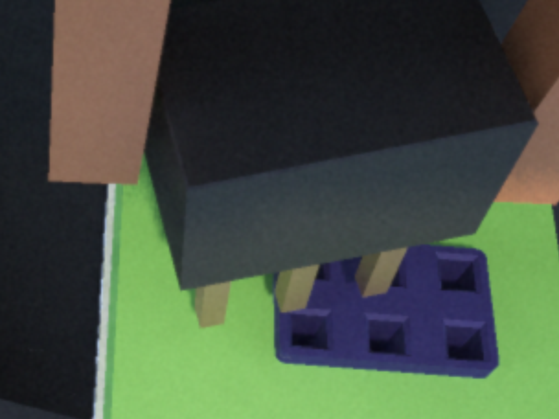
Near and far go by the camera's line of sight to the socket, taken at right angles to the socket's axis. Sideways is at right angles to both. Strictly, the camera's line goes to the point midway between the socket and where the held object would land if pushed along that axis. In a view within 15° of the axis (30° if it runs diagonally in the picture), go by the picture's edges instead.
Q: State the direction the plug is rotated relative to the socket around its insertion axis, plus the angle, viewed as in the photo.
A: counterclockwise, 14°

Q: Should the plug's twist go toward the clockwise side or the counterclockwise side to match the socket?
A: clockwise

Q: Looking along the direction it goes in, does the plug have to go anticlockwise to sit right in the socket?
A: No

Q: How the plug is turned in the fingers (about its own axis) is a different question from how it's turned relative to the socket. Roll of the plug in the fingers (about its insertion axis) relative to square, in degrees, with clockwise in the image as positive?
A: -11°

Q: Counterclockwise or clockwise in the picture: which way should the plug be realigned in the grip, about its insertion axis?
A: clockwise

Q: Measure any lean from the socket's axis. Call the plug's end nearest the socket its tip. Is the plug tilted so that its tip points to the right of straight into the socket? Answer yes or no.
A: yes

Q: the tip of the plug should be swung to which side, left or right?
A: left

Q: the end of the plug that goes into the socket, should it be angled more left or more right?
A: left

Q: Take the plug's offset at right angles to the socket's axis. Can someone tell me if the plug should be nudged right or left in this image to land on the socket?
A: It should be nudged right.

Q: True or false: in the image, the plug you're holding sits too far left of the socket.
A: True

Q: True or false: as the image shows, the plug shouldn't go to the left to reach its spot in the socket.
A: True
